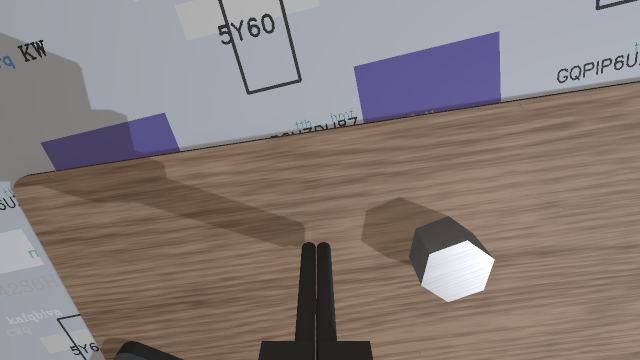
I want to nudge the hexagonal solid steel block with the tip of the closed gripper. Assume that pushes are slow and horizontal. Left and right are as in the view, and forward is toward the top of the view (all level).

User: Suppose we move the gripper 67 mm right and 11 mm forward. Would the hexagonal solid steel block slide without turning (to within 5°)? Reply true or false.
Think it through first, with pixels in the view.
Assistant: The push goes from (316, 254) to (439, 236).
In the view, it goes mostly right.
The center of mass is at (448, 258).
The push's line passes above the center of mass.
Pushing right, above the center of mass, turns it clockwise.
Answer: false
